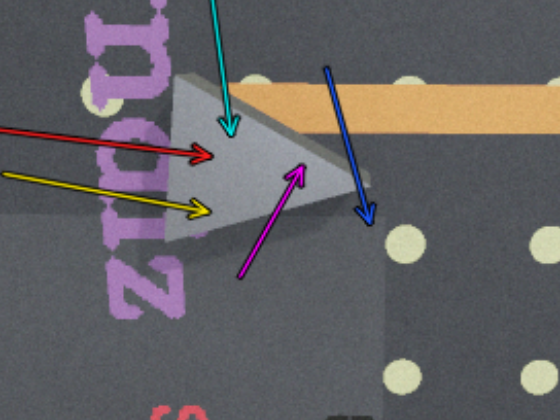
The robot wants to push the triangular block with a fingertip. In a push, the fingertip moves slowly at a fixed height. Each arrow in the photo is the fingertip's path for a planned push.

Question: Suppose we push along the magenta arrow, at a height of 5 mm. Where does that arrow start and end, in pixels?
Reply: From [240, 276] to [301, 167]

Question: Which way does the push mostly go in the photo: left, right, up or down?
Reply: up

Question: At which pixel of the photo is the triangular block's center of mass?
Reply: [243, 163]

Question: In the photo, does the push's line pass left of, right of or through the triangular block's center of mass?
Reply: Right of it

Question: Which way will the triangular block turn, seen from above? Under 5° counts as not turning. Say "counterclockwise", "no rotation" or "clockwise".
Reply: counterclockwise
